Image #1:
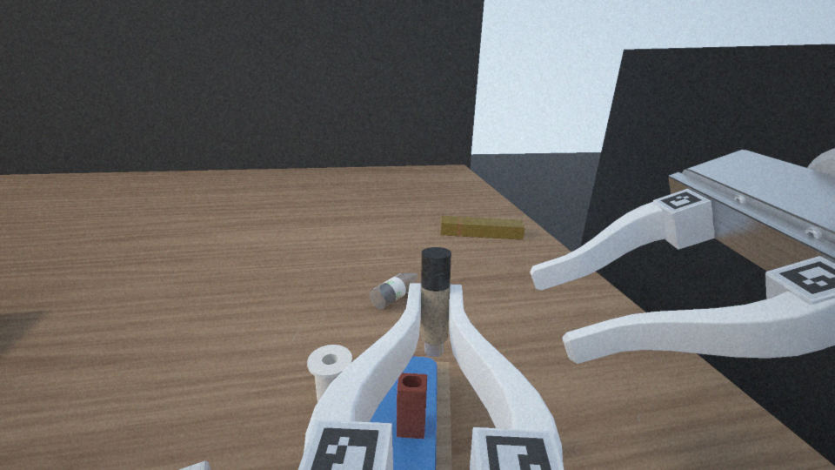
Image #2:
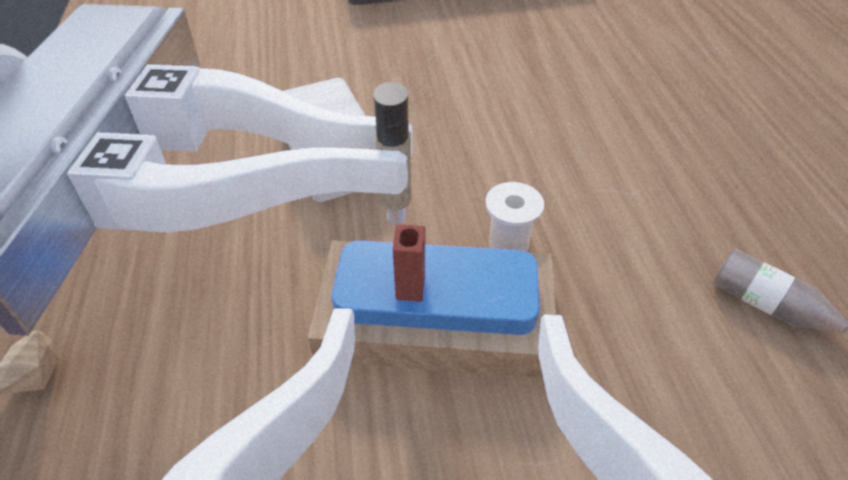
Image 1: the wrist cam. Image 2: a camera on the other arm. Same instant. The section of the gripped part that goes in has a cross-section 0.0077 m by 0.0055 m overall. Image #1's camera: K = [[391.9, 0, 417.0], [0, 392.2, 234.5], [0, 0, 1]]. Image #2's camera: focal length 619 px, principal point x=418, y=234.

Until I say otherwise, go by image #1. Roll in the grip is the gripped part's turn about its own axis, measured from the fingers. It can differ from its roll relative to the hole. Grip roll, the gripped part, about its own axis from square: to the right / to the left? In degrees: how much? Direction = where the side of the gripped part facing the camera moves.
right, 4°

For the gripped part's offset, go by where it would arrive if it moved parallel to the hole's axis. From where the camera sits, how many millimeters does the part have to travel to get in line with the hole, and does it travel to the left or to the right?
8 mm, to the left

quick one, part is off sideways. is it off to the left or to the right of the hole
to the right

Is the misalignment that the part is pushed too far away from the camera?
No

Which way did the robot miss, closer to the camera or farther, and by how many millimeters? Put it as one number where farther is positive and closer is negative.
-3 mm
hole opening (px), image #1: x=412, y=381
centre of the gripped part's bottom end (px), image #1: x=433, y=352
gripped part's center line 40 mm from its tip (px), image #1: x=436, y=264
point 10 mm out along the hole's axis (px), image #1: x=413, y=363
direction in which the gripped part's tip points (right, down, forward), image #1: [0.00, 0.91, 0.41]
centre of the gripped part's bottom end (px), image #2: x=396, y=217
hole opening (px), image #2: x=408, y=237
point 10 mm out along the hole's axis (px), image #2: x=408, y=217
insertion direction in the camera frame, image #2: [0.01, 0.67, 0.74]
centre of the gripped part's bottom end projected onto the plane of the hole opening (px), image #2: x=398, y=255
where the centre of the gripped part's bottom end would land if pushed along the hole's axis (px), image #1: x=431, y=387
